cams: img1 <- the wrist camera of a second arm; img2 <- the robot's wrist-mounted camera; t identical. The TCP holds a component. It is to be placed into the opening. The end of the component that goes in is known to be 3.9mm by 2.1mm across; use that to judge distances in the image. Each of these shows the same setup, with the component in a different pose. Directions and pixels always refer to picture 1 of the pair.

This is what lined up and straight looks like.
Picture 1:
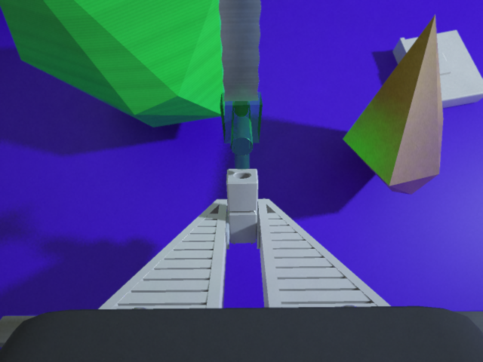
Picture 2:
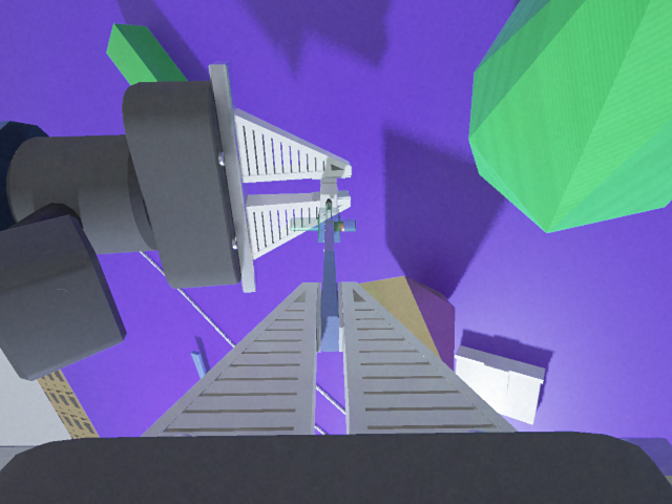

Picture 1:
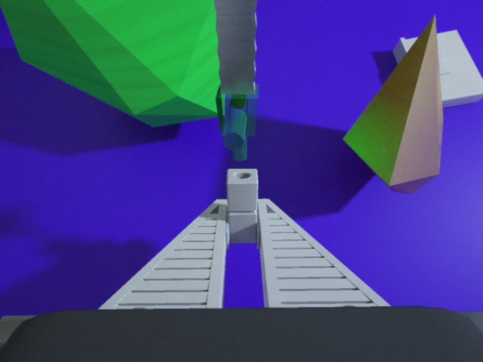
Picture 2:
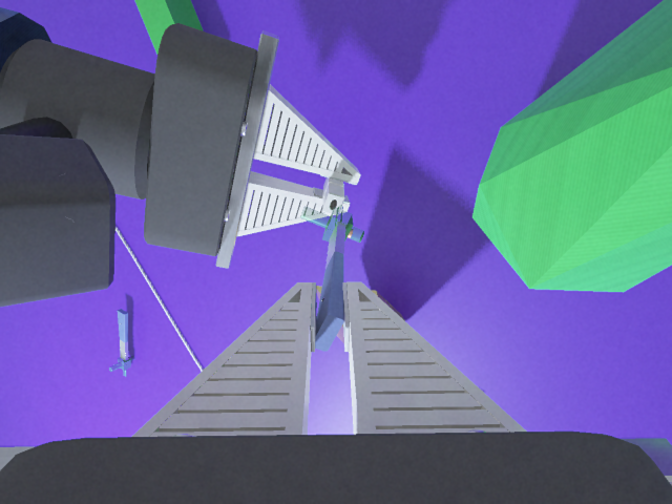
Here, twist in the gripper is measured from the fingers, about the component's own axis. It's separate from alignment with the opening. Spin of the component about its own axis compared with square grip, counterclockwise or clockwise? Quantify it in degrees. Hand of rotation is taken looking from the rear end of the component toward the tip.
clockwise, 23°
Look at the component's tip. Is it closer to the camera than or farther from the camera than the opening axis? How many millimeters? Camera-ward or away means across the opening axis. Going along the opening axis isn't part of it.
farther, 2.2 mm
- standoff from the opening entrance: 3.9 mm

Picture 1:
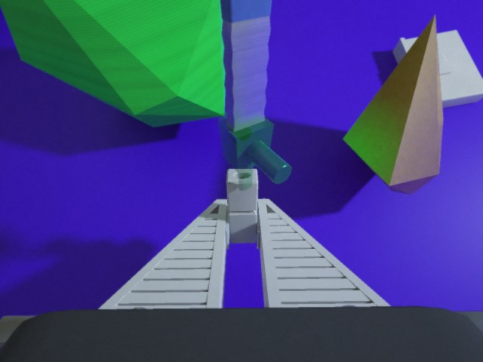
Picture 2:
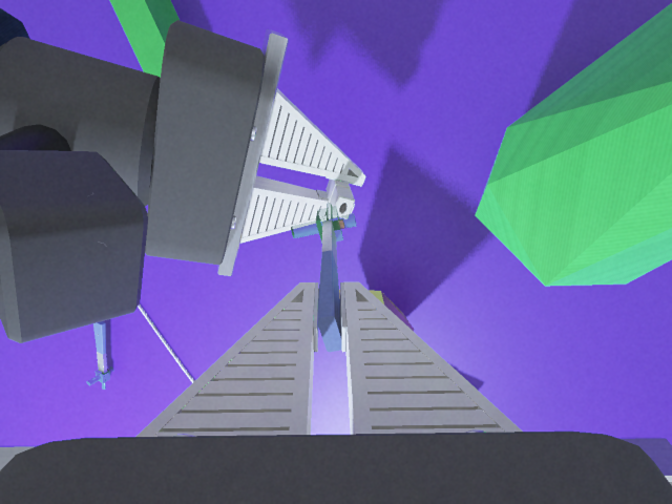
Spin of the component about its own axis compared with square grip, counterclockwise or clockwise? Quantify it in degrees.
counterclockwise, 13°
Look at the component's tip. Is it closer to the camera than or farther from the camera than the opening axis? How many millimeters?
closer, 5.3 mm
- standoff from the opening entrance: 0.3 mm

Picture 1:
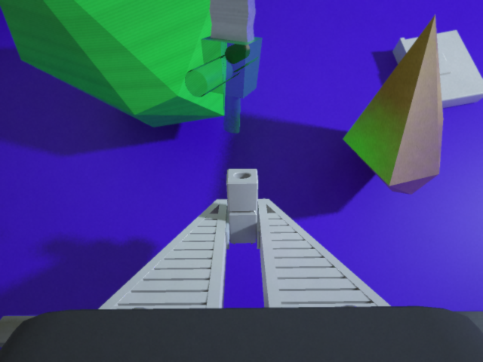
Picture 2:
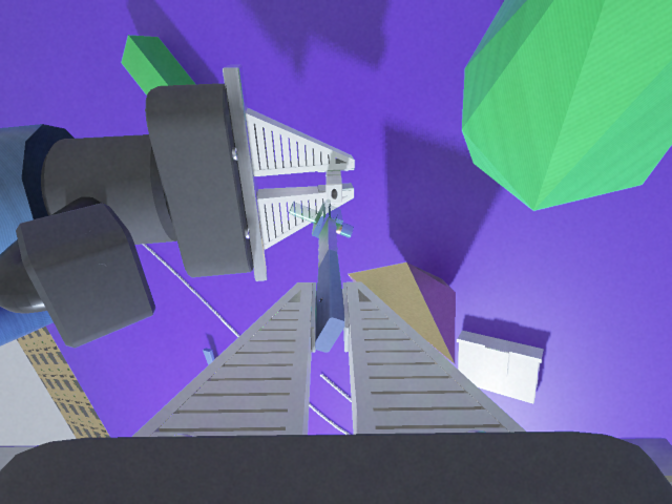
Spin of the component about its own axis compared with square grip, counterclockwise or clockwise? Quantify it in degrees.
clockwise, 24°
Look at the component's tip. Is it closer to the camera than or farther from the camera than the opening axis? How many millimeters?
closer, 2.8 mm
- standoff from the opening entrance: 15.0 mm

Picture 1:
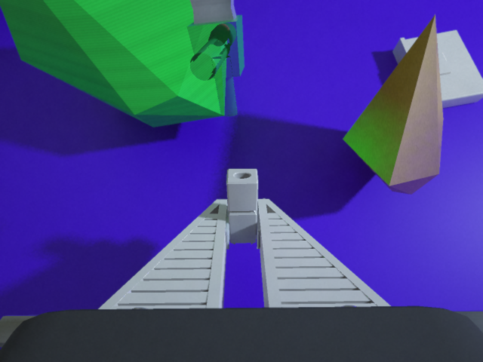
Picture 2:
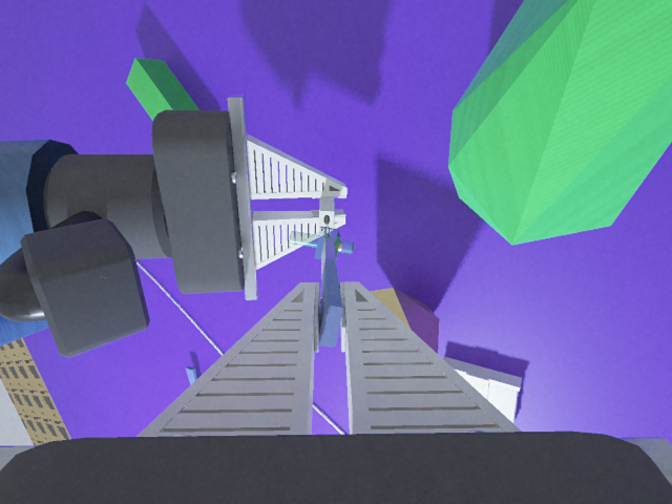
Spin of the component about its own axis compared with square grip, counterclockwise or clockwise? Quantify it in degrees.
clockwise, 10°
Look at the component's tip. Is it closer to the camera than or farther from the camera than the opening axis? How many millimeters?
0.0 mm
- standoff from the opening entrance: 17.6 mm
